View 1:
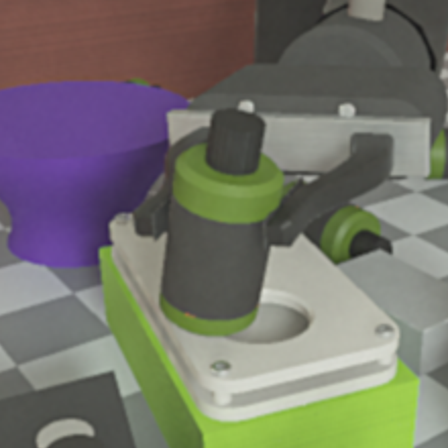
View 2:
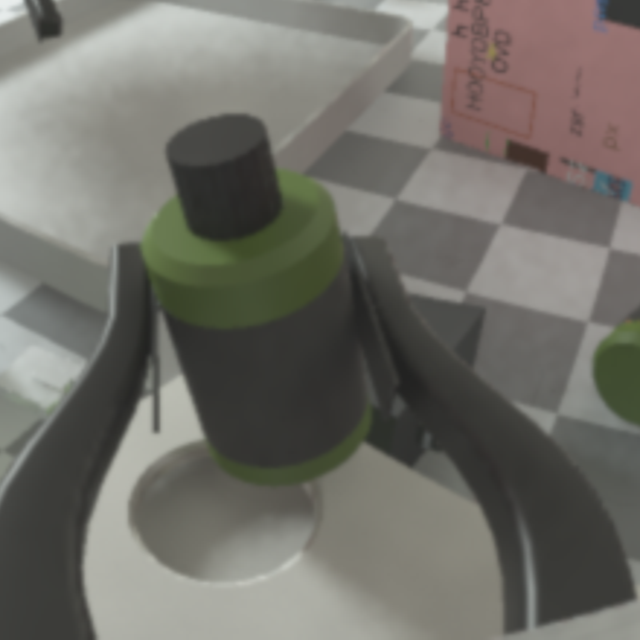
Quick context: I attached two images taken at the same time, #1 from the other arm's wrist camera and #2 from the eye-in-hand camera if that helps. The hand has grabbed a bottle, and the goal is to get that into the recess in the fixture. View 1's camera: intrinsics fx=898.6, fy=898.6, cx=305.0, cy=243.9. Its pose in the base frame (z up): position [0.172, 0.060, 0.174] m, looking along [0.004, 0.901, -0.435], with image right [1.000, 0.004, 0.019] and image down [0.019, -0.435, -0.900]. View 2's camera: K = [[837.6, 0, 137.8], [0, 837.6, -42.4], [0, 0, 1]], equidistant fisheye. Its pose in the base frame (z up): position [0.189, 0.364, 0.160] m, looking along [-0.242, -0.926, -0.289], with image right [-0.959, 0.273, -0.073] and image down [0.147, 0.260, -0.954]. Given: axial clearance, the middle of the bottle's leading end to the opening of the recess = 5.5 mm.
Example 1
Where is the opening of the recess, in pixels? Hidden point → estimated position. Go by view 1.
[260, 315]
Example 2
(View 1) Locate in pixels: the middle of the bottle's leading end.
[207, 310]
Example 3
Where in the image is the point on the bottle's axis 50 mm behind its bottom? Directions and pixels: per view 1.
[233, 150]
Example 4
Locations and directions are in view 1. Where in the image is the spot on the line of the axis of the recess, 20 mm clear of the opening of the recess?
[260, 253]
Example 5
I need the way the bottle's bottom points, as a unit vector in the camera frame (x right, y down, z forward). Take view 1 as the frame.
[-0.19, 0.84, 0.51]
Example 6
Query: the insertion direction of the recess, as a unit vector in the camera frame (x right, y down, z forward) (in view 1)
[-0.02, 0.90, 0.43]
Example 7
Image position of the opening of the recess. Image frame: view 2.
[225, 506]
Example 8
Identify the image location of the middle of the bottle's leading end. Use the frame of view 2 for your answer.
[290, 430]
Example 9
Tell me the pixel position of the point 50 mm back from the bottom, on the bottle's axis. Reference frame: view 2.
[228, 190]
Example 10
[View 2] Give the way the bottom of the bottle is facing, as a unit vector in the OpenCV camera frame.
[0.26, 0.94, 0.24]
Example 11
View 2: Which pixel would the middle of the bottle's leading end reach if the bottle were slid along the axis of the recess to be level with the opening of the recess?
[288, 450]
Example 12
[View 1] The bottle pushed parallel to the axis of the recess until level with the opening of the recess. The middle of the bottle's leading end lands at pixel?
[208, 327]
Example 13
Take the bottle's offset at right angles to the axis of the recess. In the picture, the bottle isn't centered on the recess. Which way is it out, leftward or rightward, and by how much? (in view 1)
Leftward, 14.9 mm
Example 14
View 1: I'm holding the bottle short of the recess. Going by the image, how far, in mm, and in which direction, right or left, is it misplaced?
14.9 mm, left
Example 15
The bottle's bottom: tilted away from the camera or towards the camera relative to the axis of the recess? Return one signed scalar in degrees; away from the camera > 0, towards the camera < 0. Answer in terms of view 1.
+6
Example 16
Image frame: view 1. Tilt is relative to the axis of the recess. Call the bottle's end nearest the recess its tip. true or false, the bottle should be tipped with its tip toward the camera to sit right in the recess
true
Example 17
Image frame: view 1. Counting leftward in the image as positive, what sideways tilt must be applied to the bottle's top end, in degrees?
9°
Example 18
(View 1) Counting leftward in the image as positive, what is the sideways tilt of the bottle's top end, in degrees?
-9°
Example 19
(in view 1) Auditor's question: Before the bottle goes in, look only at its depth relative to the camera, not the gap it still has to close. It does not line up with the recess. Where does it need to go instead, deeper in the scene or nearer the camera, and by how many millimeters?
Deeper in the scene, 6.2 mm
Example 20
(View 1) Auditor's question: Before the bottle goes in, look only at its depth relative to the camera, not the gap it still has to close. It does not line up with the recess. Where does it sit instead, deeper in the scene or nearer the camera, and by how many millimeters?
Nearer the camera, 6.2 mm
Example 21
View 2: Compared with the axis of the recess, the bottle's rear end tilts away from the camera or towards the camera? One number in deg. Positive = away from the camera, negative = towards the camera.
+1
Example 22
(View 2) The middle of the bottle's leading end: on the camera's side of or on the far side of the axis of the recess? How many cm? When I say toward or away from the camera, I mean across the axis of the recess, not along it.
Far side, 1.24 cm
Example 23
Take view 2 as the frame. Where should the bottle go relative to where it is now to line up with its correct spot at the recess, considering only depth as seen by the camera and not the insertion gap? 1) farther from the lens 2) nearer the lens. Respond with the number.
2
